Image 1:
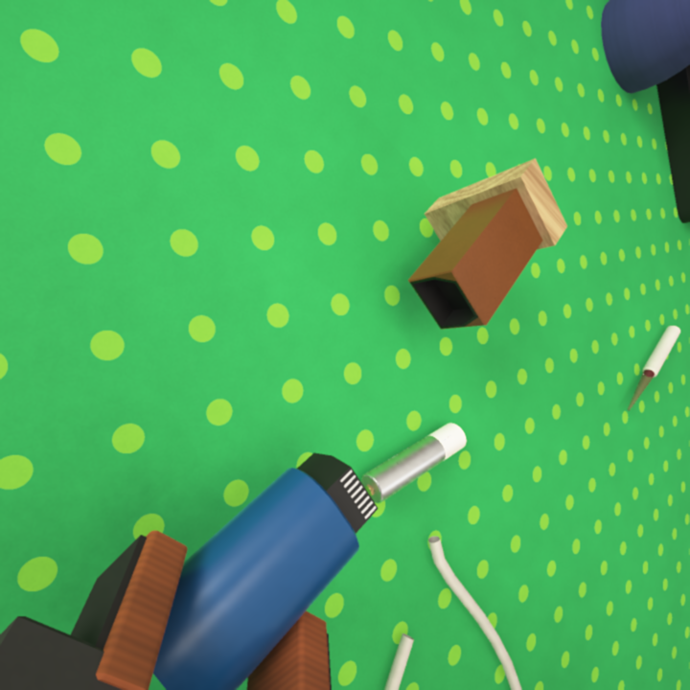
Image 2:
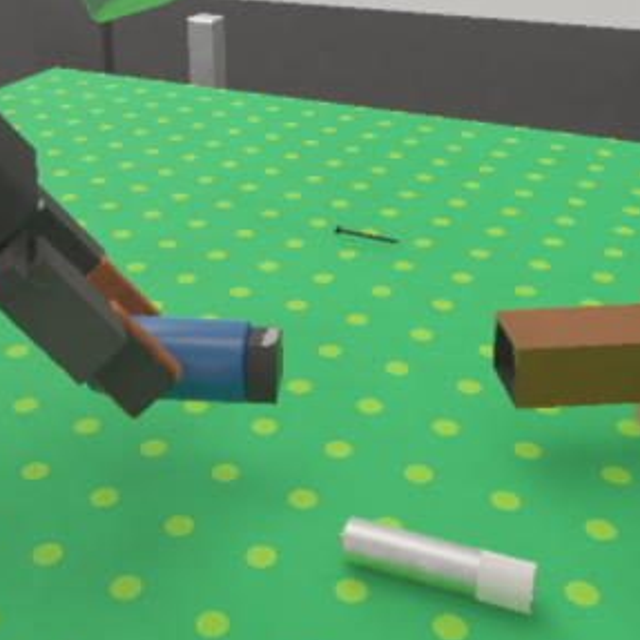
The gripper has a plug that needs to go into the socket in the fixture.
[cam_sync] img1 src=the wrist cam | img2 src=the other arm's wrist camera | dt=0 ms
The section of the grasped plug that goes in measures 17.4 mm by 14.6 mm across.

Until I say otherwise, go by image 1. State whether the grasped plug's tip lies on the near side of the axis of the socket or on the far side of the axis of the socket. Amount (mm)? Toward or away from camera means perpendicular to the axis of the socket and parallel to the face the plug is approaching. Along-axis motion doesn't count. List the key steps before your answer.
Image 1: tip at (348, 483), socket at (445, 302)
Image 2: tip at (279, 362), socket at (504, 358)
Let g be the gap along the axis, d the offset away from image 1's camera, and s the offset to the right in image 1
s ≈ 7.2 mm
In image 1 it looks 47.4 mm out along the axis: 0.78 g + 0.62 d - 0.02 s = 47.4
In image 2 it looks -1.8 mm across the axis (down is positive): 1.0 d - 0.04 s = -1.8
Solving: g = 62.2 mm, d = -1.5 mm
So: near side, 1.5 mm

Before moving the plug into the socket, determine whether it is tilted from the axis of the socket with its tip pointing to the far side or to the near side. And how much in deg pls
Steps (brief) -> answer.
If it were straight, the plug would be seen about 77° from end-on
It's seen about 71° from end-on
Its tail end leans 77 - 71 = 6° to the near side, so its tip points to the far side
So: far side, 6°

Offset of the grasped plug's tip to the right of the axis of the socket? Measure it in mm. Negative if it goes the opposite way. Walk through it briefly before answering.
Tip at (348, 483), socket at (445, 302)
Gap along the axis ≈ 61.8 mm
Pushed straight in, it lands at (467, 314)
Its miss has a component of 24.3 px right
Scale that way ≈ 3.35 px/mm
Offset = 24.3 / 3.35 = 7.3 mm
So: +7.3

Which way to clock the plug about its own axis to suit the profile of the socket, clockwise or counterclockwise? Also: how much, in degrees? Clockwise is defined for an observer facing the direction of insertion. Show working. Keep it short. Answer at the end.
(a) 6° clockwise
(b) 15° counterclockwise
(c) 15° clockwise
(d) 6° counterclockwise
Across its tip, its midline runs from (328, 454) to (366, 511)
Matched to the socket, that would run from (331, 454) to (364, 510)
So it's rolled about 6° counterclockwise
So: a

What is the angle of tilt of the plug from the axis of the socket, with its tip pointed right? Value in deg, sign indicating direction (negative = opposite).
+9
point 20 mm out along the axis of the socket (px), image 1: (411, 347)
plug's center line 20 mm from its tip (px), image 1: (285, 546)
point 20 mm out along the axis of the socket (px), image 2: (431, 362)
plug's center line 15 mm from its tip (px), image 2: (223, 360)
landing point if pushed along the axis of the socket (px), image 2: (511, 351)
